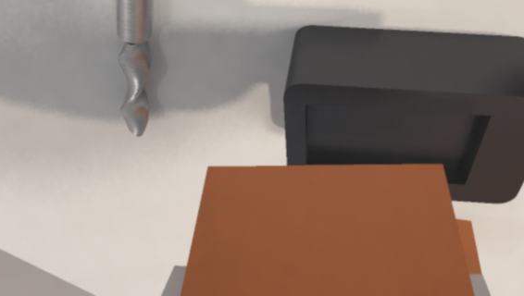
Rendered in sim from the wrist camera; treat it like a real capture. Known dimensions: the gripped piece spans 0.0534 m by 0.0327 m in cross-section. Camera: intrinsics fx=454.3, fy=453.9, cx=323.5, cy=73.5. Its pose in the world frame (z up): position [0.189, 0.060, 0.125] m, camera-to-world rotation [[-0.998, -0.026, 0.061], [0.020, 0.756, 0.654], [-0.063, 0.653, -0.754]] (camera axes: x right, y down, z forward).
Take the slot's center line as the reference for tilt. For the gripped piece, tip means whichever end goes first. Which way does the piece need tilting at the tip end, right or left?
Right

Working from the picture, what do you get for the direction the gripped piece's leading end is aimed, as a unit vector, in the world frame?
[0.07, -0.04, -1.00]

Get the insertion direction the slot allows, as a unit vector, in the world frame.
[0.00, 0.00, -1.00]

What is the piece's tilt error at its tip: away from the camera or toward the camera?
The tip is off by 2° toward the camera.

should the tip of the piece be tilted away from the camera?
yes

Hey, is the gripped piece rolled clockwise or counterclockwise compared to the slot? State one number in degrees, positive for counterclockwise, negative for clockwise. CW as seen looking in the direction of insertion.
1

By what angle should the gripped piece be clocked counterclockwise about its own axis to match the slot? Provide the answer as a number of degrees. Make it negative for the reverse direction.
-1

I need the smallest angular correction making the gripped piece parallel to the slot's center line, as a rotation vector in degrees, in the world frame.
[2, 4, 0]

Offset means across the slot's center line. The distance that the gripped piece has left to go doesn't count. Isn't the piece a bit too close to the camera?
Yes

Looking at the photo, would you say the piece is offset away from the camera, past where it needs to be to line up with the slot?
No
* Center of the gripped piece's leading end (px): (325, 203)
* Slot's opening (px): (391, 147)
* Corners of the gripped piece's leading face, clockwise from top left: (207, 166), (442, 163), (421, 233), (228, 235)
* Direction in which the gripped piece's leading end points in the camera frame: [-0.01, -0.68, 0.73]
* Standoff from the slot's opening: 31.0 mm
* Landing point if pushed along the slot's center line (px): (331, 114)
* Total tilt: 5 degrees
